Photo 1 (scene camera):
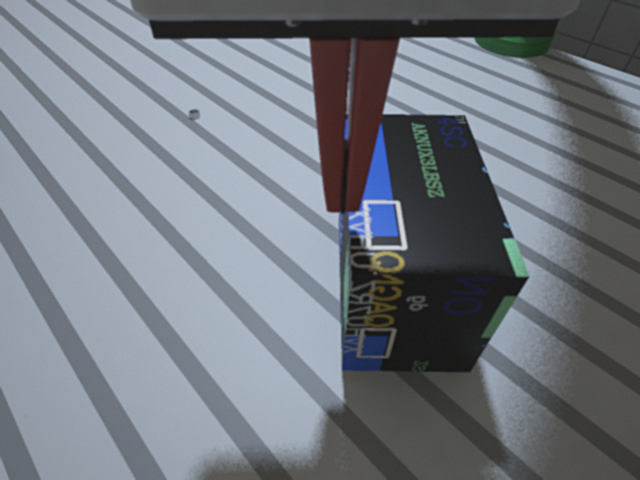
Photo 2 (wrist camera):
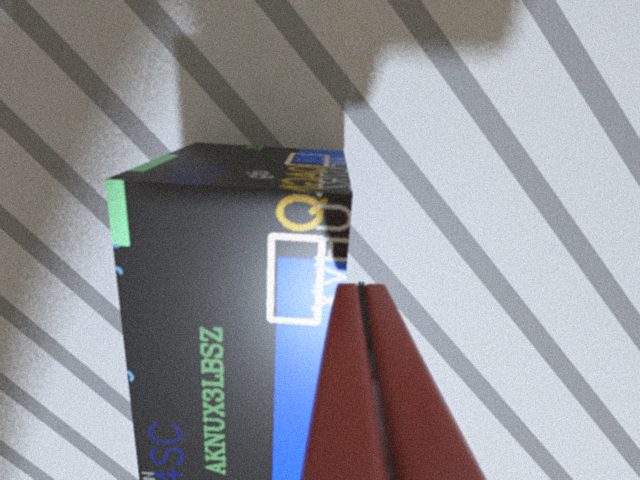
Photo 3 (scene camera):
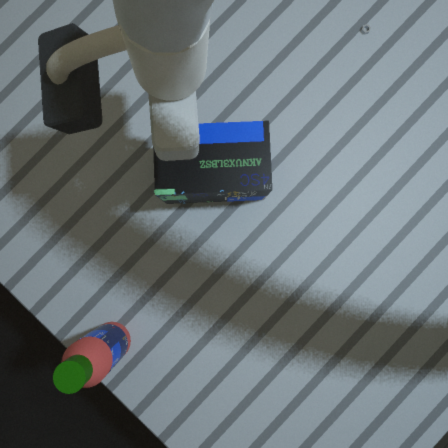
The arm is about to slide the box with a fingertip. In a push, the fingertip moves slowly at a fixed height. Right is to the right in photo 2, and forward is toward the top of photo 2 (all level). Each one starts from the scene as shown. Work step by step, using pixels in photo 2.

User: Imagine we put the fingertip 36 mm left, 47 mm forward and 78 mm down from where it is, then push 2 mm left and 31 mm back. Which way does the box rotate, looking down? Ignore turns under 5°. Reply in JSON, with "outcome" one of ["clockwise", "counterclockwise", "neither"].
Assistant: Center of mass: (253, 300)
Path: (263, 105) to (262, 179)
The line of the push goes through the center of mass.
That leaves almost no lever to turn it.
Answer: {"outcome": "neither"}

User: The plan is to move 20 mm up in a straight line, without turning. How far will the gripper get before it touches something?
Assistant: Path of the gripper's tip: (360, 294) to (366, 333)
Height above the table: 99 mm to 119 mm
Nothing is in the way.
Answer: All the way

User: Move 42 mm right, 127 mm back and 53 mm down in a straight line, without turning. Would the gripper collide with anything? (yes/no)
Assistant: Path of the gripper's tip: (360, 294) to (430, 479)
Height above the table: 99 mm to 47 mm
Nothing is in the way.
Answer: no
